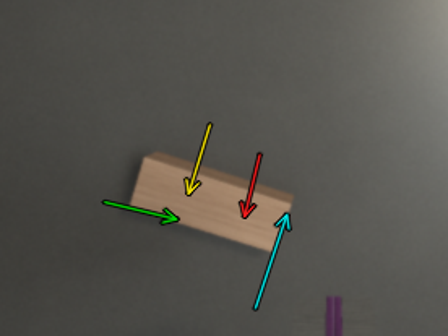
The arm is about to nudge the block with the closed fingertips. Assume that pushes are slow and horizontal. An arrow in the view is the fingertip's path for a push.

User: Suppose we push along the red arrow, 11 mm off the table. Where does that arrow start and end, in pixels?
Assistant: From (259, 154) to (244, 216)

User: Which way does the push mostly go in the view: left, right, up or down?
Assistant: down

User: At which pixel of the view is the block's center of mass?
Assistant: (215, 201)

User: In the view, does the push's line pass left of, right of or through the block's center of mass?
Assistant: Right of it

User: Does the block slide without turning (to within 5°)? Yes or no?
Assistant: No
